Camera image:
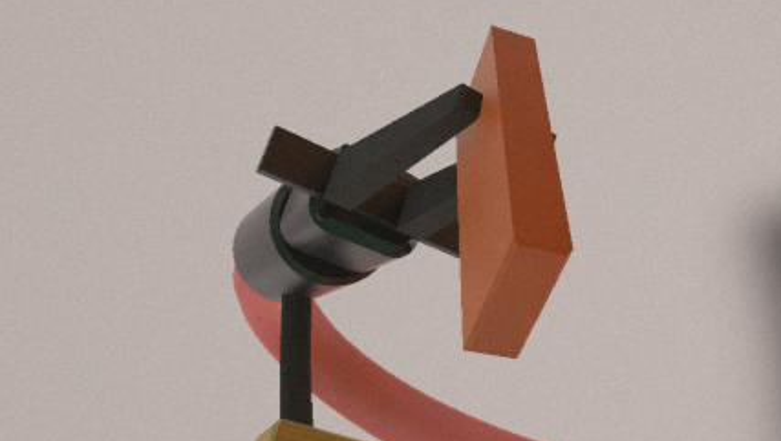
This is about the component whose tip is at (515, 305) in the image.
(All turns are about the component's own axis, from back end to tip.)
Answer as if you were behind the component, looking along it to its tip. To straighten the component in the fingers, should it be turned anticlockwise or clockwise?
anticlockwise
